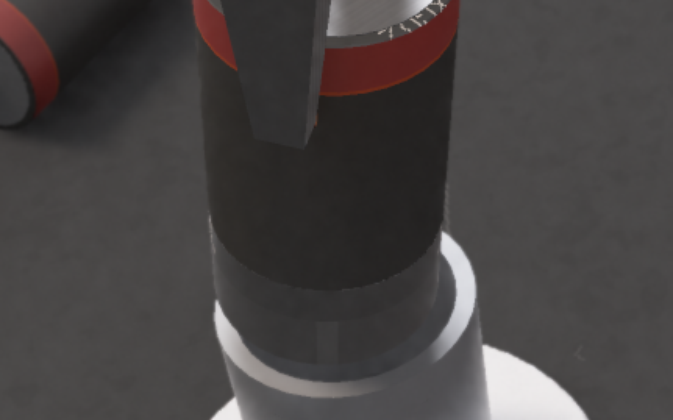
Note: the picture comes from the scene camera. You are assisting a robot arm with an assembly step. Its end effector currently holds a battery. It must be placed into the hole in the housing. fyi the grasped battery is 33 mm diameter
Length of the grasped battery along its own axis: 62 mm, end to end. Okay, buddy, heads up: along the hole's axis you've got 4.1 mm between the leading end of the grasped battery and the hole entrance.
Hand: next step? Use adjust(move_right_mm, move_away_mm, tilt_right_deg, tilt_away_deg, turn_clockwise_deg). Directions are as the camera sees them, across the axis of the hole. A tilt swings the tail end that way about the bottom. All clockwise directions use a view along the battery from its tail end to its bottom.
adjust(2.1, -0.6, -8, 5, 0)
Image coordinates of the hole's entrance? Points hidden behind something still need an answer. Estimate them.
(345, 298)
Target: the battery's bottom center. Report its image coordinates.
(327, 279)
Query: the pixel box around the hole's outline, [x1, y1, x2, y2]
[234, 220, 456, 382]
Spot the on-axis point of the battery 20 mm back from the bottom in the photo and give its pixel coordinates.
(327, 186)
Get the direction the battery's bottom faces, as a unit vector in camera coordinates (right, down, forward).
[-0.11, 0.64, 0.76]
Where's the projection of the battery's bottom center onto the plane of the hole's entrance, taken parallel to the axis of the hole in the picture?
(331, 298)
